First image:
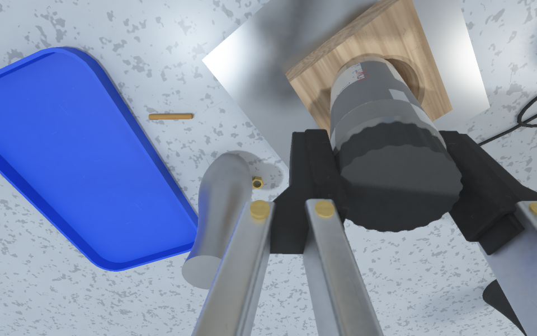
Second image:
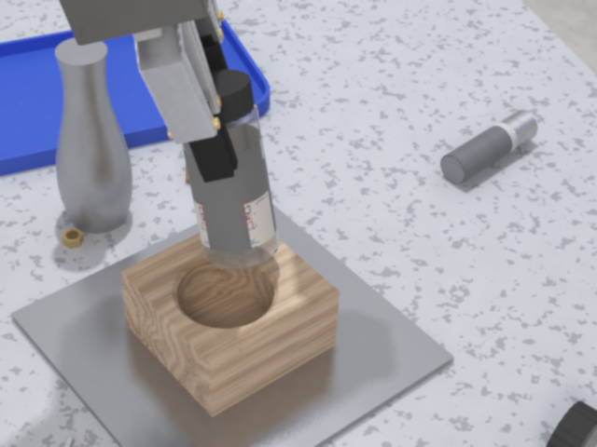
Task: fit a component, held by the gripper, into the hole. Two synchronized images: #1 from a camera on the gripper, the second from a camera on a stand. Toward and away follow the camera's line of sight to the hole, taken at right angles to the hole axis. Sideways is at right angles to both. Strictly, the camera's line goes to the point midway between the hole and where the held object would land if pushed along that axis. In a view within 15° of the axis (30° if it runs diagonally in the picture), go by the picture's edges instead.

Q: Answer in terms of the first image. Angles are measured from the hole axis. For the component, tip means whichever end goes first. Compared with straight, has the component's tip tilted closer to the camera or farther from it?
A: Farther from the camera.
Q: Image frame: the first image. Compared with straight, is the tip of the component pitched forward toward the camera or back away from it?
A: The tip is pitched back away from the camera.
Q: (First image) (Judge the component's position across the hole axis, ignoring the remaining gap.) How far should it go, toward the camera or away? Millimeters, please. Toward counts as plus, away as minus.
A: -17 mm
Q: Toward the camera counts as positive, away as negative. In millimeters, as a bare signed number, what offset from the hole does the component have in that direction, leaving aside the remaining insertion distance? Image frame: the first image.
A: 17
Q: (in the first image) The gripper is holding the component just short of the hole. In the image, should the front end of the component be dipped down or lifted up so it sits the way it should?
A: down
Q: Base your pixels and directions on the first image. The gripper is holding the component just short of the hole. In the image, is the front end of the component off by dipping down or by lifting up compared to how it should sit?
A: up
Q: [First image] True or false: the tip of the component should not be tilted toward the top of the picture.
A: True
